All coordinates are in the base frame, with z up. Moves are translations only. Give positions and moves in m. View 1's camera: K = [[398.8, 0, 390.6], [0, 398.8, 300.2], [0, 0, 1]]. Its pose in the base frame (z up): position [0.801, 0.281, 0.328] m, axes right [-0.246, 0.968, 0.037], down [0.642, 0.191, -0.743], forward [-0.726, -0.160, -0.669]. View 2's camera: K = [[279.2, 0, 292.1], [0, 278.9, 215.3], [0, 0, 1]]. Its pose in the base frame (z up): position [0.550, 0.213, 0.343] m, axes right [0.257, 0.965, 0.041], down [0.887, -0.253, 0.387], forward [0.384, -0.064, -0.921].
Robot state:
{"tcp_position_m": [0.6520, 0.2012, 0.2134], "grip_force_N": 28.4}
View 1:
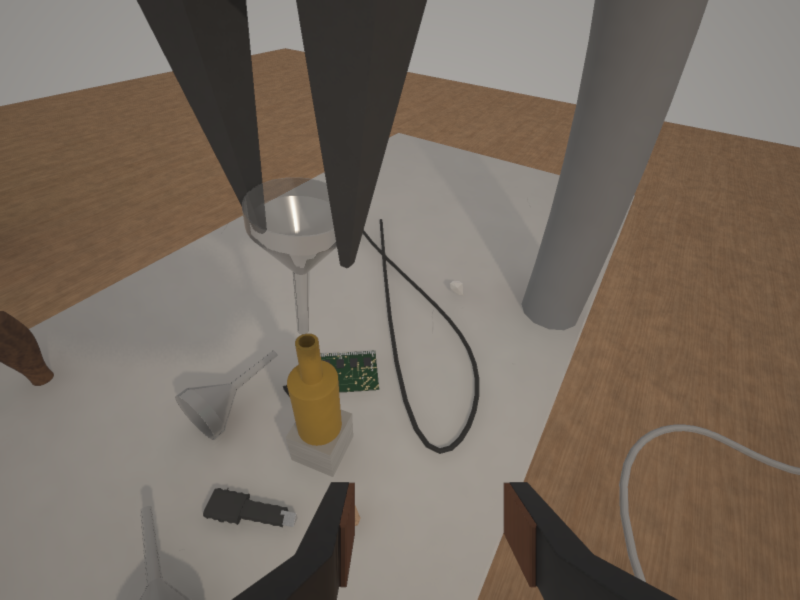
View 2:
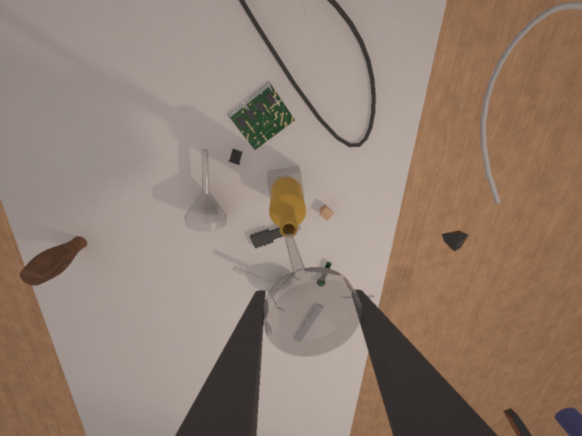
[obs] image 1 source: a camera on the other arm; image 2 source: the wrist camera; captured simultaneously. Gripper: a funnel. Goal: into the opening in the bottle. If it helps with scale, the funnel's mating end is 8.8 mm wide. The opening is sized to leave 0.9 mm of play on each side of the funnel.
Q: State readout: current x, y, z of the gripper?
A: [0.6520, 0.2012, 0.2134]
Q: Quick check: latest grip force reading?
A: 28.4 N
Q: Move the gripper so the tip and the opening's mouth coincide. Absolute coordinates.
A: [0.6507, 0.2017, 0.2019]
